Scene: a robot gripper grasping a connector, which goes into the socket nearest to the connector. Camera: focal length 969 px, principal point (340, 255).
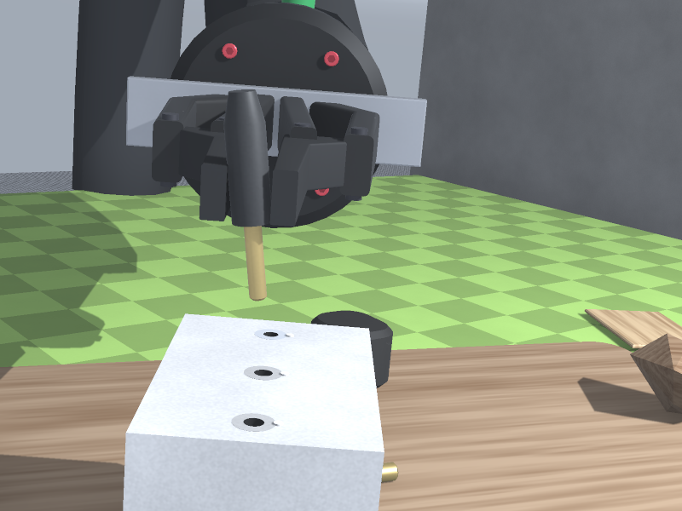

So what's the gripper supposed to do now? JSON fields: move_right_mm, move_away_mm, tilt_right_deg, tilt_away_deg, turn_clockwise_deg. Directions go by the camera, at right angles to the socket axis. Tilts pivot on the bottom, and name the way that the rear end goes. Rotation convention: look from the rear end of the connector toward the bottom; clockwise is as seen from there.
{"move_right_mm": 2.3, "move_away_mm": -0.6, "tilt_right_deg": 8, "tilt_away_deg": 2, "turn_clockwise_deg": 0}
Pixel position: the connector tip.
(258, 299)
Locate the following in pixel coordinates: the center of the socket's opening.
(263, 373)
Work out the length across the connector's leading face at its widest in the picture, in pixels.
12
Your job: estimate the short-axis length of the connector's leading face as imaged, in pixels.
4
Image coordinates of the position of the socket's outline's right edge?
(272, 373)
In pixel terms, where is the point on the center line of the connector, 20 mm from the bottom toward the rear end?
(251, 213)
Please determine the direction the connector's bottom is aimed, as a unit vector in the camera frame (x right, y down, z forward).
[0.05, 0.96, 0.27]
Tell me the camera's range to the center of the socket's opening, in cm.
22.6 cm
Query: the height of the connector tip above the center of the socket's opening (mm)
17.5
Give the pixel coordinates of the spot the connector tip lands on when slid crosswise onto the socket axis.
(268, 300)
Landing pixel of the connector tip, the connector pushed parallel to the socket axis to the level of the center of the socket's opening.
(253, 371)
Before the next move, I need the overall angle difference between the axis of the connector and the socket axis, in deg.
8
